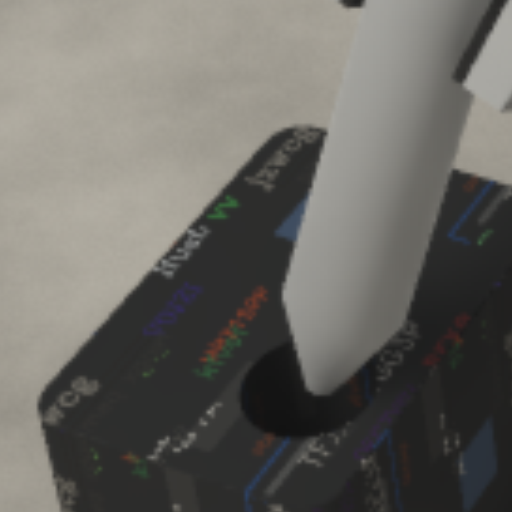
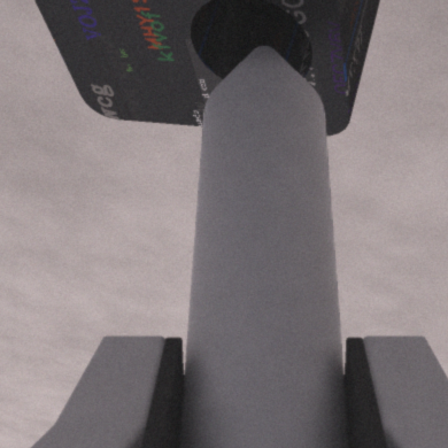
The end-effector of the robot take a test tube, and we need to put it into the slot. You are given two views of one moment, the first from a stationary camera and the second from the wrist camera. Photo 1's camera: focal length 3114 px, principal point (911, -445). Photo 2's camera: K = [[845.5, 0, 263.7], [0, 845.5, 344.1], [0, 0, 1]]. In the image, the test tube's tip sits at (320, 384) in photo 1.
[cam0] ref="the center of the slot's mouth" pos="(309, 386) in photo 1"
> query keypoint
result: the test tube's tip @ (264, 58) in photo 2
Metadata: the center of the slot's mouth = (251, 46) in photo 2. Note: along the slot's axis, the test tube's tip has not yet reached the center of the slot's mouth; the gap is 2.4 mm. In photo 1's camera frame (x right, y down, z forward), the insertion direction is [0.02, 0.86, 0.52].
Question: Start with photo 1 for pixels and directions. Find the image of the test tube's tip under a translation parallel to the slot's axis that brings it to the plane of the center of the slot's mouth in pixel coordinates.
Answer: (322, 393)

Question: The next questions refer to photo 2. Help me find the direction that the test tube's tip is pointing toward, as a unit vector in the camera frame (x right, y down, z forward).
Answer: [0.00, -0.78, 0.63]

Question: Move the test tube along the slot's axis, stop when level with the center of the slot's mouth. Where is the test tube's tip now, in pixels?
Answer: (266, 49)

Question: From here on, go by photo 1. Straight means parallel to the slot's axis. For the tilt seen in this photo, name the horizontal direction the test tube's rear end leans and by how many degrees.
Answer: Right, 19°

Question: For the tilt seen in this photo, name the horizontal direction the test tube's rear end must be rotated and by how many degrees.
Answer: Left, 19°

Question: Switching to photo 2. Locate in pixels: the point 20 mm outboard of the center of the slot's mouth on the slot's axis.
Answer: (226, 120)

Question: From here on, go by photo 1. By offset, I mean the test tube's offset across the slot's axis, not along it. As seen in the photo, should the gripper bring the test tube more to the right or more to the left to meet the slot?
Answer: It should bring it more to the left.

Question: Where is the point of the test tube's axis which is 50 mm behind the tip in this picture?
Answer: (380, 182)

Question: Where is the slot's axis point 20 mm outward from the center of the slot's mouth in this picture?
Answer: (296, 309)

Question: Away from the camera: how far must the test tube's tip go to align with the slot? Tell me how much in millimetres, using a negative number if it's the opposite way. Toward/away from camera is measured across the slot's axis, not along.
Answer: +3

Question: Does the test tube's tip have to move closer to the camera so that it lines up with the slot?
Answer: No

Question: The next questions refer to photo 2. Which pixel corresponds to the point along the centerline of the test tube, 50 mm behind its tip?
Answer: (264, 226)
